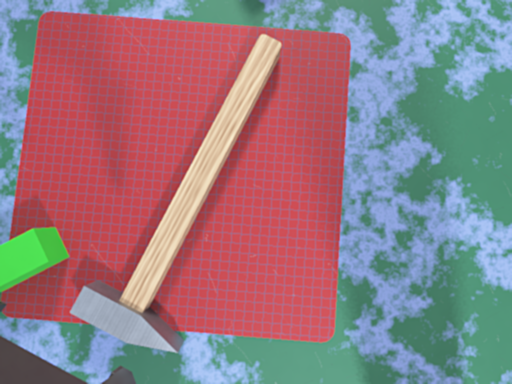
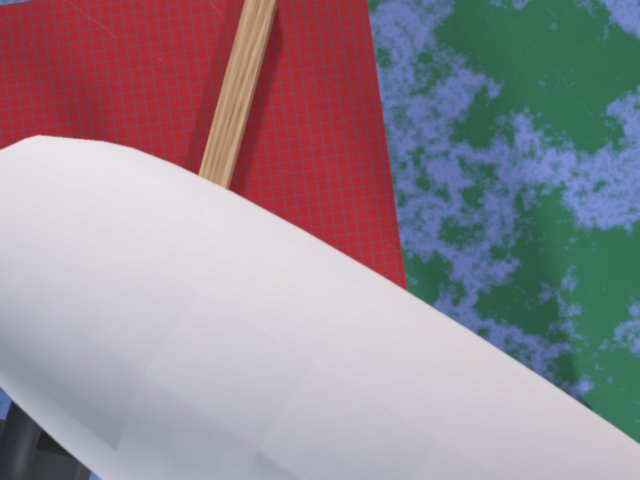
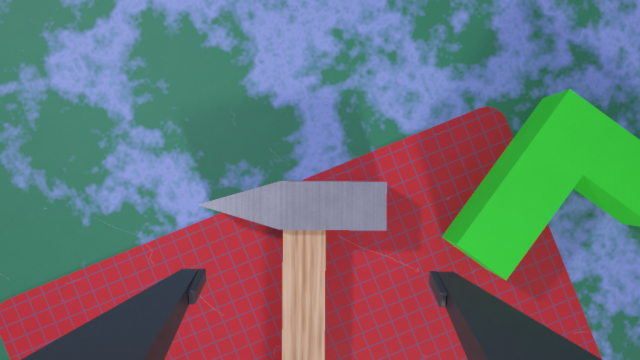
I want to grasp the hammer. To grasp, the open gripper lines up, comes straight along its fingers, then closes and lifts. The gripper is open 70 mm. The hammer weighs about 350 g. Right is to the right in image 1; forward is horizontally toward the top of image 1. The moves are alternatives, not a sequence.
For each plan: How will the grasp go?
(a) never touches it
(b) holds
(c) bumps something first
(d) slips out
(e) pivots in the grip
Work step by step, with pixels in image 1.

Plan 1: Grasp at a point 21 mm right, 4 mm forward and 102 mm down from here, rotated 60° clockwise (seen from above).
Open fingertips: [158, 246] and [160, 328]
Their height above the table: 1 mm
Way in: a finger hits the hammer at [161, 338].
Answer: c

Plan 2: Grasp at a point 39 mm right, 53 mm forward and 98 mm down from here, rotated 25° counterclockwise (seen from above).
Open fingertips: [138, 229] and [219, 232]
Their height above the table: 5 mm
Way in: clear.
The fingers overlap it by 13 mm from their tips.
Width at the pads: 26 mm
Once gripped, the pads press on it about 25° from head-on.
Weight: about 350 g
Center of mass: [136, 292]
That's more twist than the pads can resist.
Answer: e

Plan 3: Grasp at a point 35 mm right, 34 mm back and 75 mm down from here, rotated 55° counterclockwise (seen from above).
Open fingertips: [124, 367] and [205, 323]
Their height above the table: 28 mm
Way in: clear.
Between the pads: nothing. They close 4 mm short of it.
Answer: a

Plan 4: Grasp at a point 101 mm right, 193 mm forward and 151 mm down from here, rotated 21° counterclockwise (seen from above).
Open fingertips: [219, 92] and [284, 99]
Their height above the table: -48 mm
Way in: a finger hits the table at [293, 64].
Answer: c

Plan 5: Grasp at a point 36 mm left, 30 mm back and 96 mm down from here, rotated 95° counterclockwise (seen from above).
Open fingertips: [70, 370] and [105, 290]
Their height above the table: 6 mm
Way in: a finger hits the hammer at [87, 292].
Answer: c
